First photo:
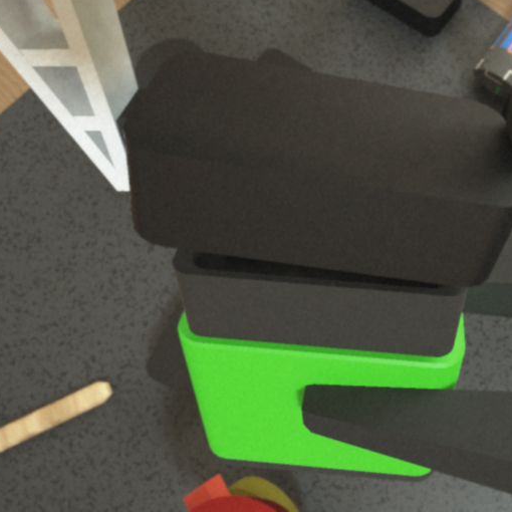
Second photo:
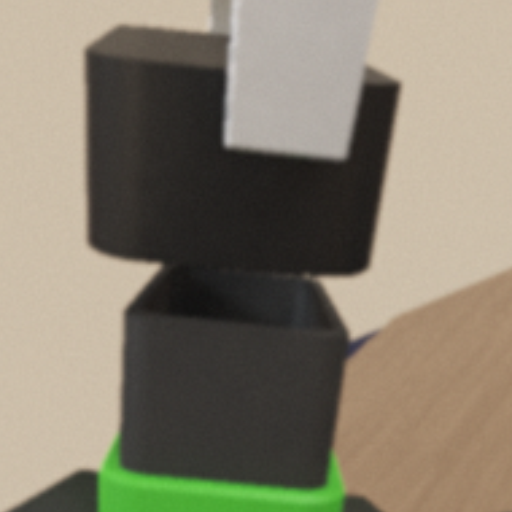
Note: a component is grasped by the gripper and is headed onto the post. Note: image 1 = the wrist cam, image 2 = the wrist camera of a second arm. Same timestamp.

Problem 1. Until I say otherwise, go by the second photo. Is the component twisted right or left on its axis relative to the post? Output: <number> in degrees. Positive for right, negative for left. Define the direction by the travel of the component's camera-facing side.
4

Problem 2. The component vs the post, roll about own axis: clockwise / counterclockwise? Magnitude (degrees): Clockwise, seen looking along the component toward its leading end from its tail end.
Counterclockwise, 4°

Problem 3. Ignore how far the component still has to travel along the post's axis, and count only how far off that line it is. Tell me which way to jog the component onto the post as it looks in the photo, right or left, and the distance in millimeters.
Right, 3.2 millimeters

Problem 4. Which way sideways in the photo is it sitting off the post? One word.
left

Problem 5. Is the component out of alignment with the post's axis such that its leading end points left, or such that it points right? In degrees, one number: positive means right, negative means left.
0

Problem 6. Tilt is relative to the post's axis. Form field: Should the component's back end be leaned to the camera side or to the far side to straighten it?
The back end should be leaned 9° to the far side.

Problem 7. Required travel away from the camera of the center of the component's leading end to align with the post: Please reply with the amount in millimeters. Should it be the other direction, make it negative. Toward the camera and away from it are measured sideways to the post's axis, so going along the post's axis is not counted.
-0.1
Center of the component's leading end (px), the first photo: [323, 206]
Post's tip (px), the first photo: [326, 236]
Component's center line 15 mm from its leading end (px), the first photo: [336, 136]
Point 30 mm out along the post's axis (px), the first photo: [325, 99]
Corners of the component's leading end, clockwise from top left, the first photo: [175, 132], [470, 179], [497, 293], [121, 242]
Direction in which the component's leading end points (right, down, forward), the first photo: [-0.19, 0.75, 0.63]
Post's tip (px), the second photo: [240, 293]
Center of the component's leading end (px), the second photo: [223, 207]
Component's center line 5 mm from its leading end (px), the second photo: [226, 166]
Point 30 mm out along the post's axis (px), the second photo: [263, 34]
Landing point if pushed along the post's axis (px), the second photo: [216, 290]
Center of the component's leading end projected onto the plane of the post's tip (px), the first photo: [324, 248]

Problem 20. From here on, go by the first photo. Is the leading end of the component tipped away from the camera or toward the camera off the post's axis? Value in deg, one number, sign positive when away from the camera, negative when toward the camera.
1

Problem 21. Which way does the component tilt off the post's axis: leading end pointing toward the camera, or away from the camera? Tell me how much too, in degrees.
Away, 1°
